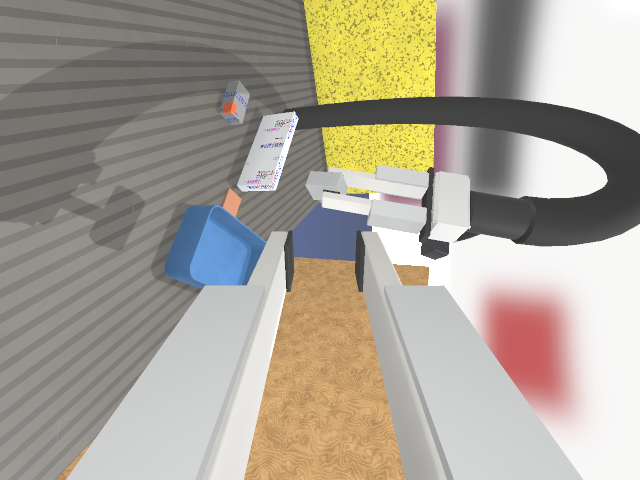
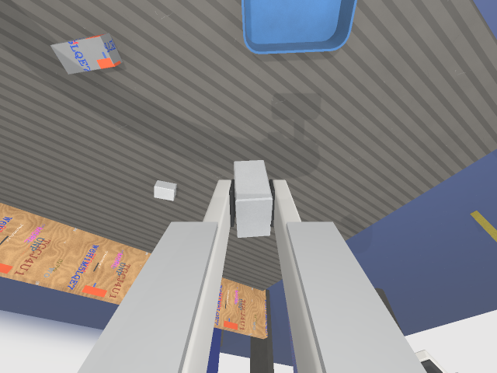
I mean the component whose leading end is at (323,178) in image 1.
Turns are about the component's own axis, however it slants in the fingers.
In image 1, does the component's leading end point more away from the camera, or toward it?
toward
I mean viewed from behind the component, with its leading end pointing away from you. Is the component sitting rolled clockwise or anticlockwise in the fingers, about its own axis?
anticlockwise
